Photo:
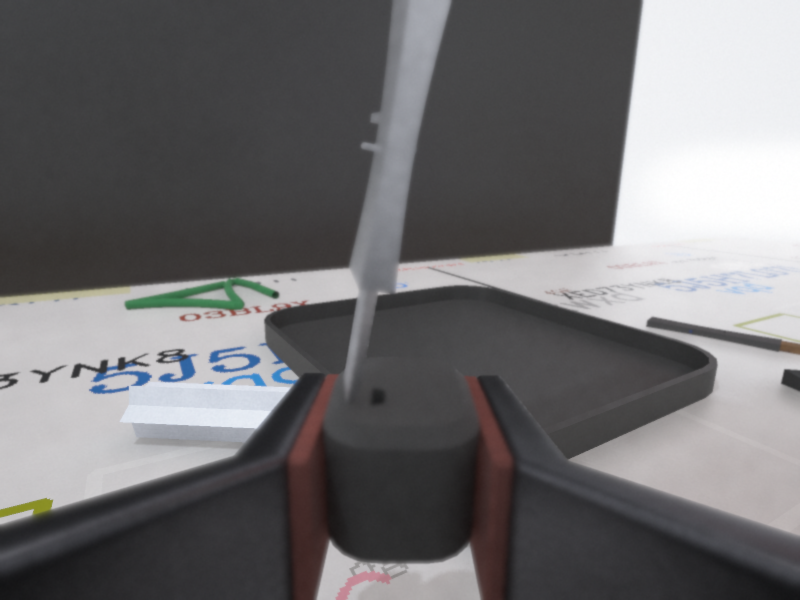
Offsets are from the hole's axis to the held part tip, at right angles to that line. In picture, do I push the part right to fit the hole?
Yes
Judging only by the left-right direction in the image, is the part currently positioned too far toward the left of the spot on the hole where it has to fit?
Yes
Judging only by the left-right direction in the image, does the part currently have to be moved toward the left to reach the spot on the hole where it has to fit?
No
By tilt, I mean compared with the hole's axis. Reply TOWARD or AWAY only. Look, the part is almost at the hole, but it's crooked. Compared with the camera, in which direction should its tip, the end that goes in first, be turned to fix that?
TOWARD
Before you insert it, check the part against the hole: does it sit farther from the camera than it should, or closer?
Closer
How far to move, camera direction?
1 mm away from the camera.
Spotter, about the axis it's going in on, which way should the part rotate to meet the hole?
Clockwise
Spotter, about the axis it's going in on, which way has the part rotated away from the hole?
Counterclockwise
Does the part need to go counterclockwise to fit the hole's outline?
No
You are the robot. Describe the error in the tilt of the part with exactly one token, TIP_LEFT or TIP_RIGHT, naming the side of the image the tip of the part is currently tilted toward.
TIP_LEFT
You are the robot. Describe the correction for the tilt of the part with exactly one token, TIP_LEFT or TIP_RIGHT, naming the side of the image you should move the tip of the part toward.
TIP_RIGHT
